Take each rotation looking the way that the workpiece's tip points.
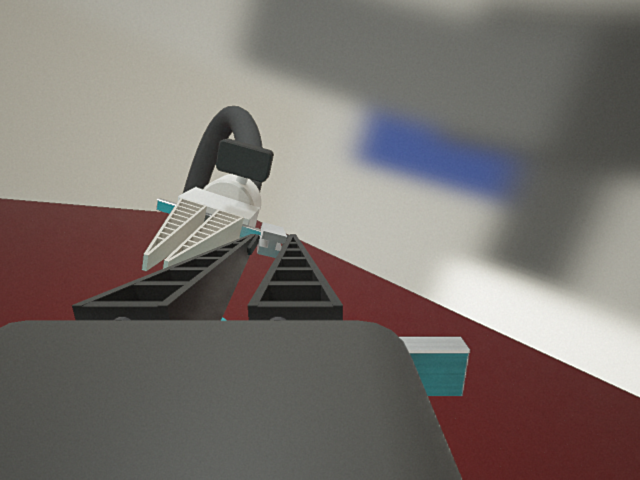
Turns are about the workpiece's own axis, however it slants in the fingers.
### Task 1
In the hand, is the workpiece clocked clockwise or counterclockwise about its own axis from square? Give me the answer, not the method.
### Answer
clockwise

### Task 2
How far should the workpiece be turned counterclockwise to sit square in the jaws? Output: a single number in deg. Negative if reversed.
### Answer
16
